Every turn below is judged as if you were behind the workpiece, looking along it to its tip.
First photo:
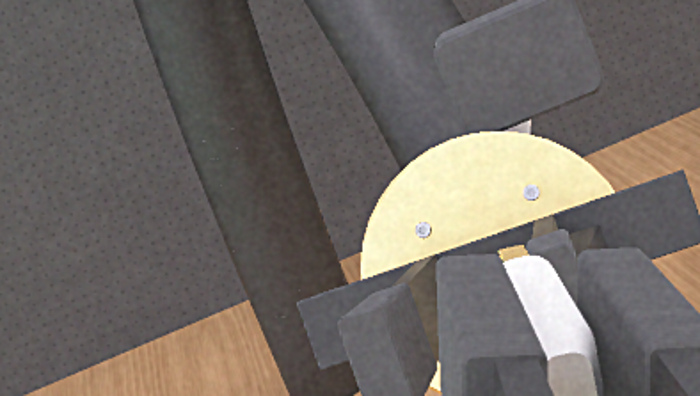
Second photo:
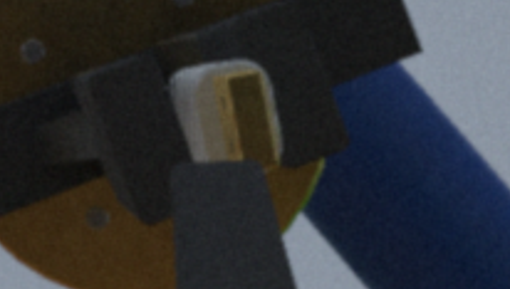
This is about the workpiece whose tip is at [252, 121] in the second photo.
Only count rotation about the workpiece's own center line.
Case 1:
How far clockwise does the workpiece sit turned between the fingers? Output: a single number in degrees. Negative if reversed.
-10
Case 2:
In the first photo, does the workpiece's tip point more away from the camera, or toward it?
away
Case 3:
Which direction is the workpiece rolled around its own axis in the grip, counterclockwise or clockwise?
counterclockwise
